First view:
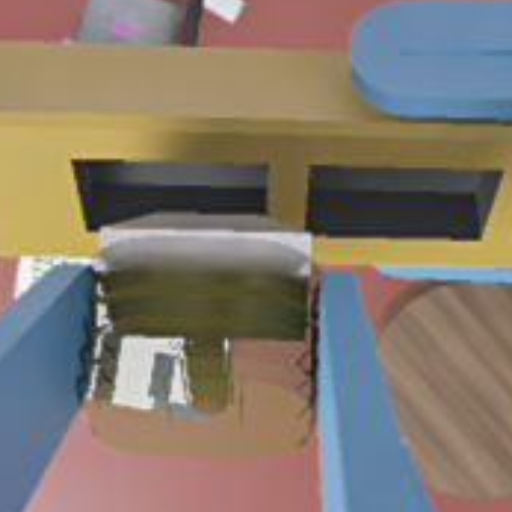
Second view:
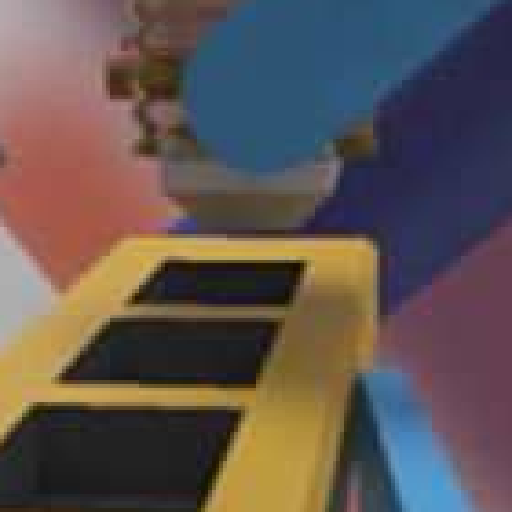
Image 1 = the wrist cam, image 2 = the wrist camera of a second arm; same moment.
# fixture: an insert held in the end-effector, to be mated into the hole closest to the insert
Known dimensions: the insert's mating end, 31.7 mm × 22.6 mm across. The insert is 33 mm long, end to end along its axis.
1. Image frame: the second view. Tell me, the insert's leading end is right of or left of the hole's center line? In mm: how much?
5 mm right
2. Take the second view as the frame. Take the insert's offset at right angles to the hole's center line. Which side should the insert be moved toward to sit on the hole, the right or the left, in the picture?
left
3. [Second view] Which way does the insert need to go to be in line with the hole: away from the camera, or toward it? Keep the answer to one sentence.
It needs to go away from the camera.
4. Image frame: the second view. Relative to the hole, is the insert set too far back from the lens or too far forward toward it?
Too far forward toward the lens, 8 mm.
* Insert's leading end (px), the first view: (211, 233)
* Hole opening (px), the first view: (173, 199)
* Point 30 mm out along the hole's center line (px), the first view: (161, 358)
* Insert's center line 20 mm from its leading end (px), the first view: (204, 344)
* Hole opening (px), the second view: (222, 281)
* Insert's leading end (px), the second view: (257, 220)
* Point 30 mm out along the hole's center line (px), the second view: (219, 78)
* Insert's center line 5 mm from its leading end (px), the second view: (256, 185)
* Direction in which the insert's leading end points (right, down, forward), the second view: [0.01, 0.98, 0.19]
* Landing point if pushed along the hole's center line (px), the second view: (257, 292)
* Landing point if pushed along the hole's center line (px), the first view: (214, 180)
